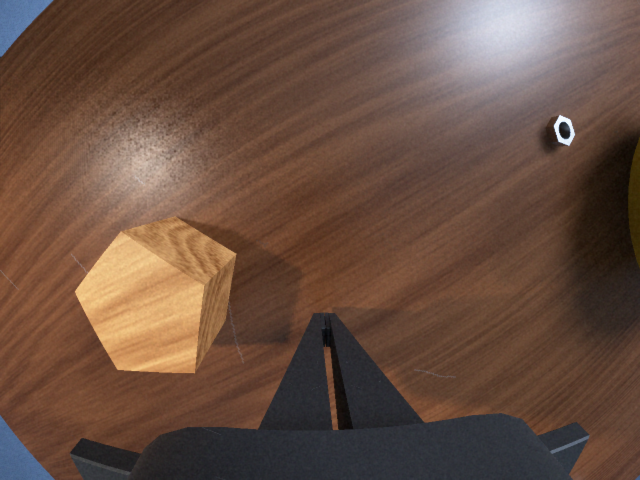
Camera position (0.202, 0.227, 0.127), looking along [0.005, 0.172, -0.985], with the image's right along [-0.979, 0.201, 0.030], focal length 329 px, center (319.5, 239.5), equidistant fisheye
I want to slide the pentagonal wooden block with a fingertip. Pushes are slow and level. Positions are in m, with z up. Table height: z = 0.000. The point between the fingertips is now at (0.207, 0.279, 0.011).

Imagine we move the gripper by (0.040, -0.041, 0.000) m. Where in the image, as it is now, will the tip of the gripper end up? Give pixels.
(196, 238)

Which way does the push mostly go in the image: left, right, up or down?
left

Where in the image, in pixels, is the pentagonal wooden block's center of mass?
(164, 292)

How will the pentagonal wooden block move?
It slides, and turns counterclockwise by about 40° (seen from above).

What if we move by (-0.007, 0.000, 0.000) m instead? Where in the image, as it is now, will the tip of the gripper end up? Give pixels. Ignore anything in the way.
(340, 317)

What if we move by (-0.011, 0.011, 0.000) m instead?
(355, 341)
